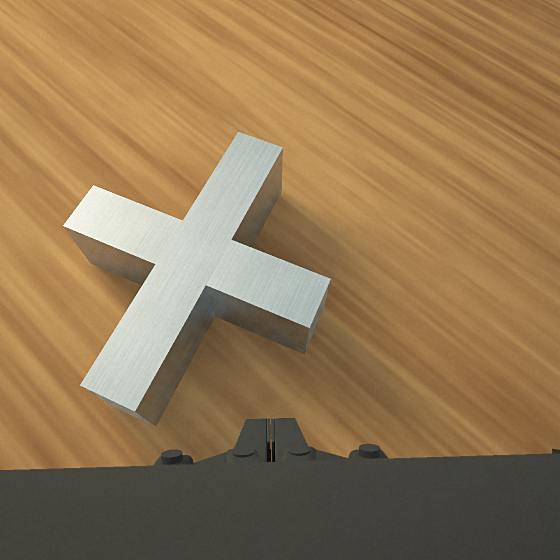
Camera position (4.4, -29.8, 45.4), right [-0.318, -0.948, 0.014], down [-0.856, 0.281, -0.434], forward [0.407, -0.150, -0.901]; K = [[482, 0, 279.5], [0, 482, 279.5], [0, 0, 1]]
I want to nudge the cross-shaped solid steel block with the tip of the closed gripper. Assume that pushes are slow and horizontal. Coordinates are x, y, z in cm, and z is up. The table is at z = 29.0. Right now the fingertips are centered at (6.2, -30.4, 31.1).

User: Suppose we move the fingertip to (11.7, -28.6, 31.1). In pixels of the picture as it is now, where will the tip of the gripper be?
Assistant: (166, 289)

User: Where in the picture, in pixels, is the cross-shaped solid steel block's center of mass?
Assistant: (199, 270)

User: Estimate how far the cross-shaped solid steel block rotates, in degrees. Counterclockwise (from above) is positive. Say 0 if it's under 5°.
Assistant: -22

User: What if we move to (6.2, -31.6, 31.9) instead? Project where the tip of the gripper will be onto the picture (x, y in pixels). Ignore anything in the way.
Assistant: (315, 422)
